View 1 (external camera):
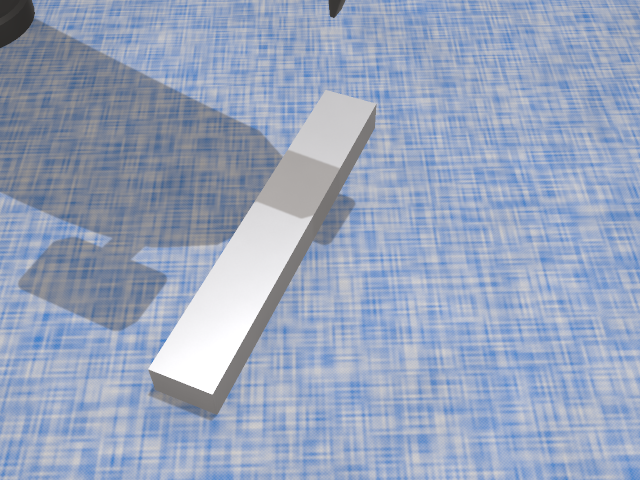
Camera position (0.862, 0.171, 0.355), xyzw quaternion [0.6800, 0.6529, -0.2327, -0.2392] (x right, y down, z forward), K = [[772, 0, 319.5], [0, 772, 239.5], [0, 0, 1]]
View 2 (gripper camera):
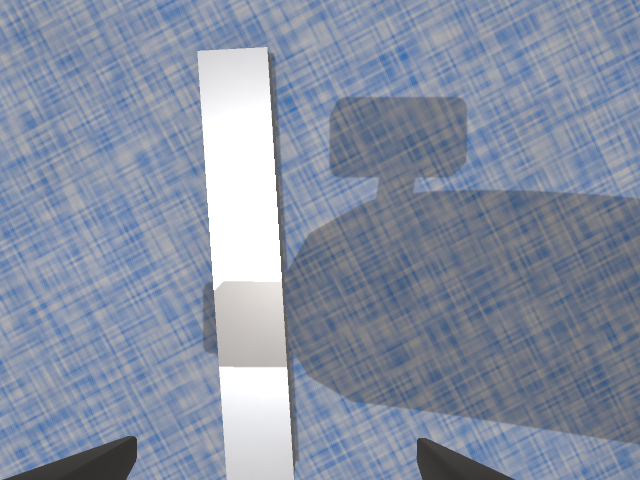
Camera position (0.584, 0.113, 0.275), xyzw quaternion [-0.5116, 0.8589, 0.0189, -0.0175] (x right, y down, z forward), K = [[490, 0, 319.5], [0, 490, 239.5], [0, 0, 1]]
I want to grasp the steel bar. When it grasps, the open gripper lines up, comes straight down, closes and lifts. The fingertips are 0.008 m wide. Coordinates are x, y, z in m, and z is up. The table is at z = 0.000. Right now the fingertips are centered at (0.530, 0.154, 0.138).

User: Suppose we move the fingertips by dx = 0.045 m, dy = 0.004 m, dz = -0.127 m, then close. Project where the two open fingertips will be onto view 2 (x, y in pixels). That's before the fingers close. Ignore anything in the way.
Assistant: (174, 267) and (322, 269)

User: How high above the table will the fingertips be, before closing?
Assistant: 0.011 m

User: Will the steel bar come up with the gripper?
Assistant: Yes.

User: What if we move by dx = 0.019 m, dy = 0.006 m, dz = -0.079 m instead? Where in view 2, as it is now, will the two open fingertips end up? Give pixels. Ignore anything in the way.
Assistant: (167, 333) and (347, 335)
